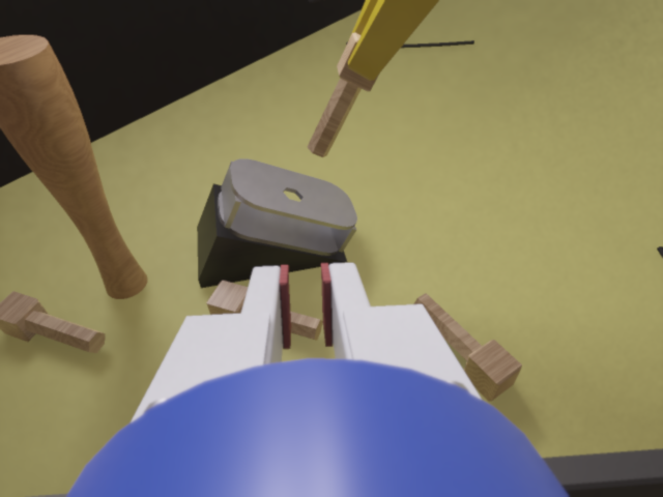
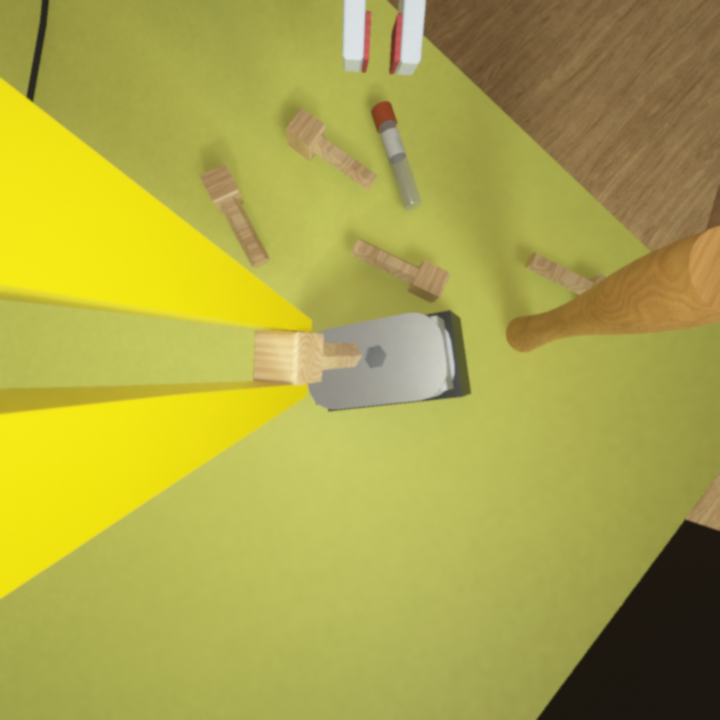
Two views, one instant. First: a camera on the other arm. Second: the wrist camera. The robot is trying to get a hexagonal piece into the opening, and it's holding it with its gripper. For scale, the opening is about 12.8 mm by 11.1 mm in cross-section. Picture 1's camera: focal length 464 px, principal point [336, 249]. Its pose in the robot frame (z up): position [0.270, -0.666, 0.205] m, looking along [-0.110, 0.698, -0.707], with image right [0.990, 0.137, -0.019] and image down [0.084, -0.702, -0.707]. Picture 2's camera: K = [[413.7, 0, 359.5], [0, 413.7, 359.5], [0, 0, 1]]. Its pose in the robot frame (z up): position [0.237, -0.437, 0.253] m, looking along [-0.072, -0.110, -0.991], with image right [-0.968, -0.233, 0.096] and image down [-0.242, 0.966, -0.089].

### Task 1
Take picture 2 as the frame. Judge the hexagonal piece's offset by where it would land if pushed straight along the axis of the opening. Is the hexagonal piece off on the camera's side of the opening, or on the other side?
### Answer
the other side
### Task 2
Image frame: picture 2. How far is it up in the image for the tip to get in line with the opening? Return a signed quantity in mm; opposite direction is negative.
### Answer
0
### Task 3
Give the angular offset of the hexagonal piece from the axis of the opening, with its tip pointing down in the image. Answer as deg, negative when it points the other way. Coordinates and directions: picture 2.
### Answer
-3
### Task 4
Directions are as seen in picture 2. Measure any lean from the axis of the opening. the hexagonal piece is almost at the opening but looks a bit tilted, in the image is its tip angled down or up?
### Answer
its tip is angled up.
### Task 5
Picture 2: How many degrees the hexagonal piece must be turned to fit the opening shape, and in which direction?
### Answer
12° counterclockwise
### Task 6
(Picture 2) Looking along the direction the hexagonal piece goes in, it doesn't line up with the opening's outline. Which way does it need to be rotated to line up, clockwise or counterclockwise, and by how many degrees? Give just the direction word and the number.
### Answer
counterclockwise 12
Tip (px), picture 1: [317, 151]
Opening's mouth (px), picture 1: [293, 194]
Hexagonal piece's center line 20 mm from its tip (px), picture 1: [333, 118]
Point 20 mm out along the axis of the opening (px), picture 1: [307, 166]
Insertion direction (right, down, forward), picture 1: [-0.44, 0.70, 0.56]
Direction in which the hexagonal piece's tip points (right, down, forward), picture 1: [-0.44, 0.73, 0.52]
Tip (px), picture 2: [349, 354]
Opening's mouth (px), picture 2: [375, 356]
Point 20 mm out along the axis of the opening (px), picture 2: [360, 355]
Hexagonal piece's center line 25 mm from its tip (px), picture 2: [323, 355]
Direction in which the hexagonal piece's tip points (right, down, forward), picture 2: [0.38, -0.02, 0.92]
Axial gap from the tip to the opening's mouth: 30 mm
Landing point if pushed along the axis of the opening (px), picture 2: [373, 356]
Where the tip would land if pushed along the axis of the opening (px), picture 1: [294, 194]
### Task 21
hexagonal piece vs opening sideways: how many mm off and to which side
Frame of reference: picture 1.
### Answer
1 mm, right
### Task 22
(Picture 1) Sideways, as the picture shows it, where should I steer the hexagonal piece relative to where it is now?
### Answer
Further left
